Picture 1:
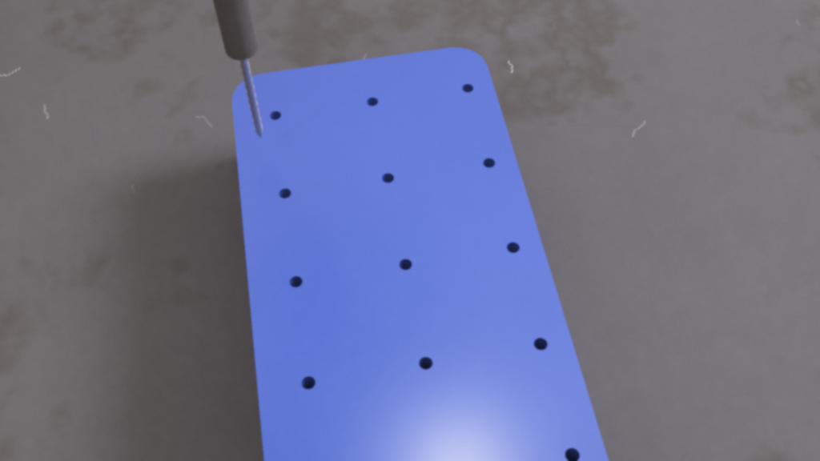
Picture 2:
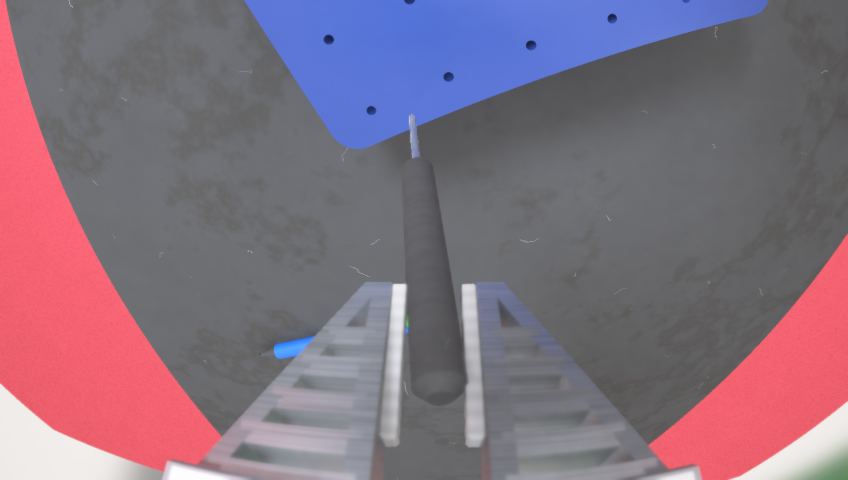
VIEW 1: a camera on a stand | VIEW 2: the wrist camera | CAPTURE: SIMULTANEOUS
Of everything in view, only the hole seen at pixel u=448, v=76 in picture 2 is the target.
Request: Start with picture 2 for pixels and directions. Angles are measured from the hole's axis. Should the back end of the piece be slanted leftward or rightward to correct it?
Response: It should be slanted leftward.
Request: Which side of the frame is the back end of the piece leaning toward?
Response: Right
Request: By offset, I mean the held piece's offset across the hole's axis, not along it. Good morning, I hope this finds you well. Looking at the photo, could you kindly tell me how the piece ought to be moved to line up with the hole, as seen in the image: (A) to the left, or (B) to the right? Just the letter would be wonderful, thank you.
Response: B
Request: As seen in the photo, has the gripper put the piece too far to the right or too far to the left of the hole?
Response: It has put it too far to the left.
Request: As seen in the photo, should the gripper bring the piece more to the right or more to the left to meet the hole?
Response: It should bring it more to the right.
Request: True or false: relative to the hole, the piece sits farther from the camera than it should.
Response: True
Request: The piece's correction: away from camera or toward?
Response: Toward the camera.
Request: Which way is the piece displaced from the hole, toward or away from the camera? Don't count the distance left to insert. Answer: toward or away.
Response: away
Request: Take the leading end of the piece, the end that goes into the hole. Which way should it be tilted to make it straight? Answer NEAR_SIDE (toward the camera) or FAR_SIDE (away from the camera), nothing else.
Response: NEAR_SIDE
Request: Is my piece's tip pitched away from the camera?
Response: Yes.
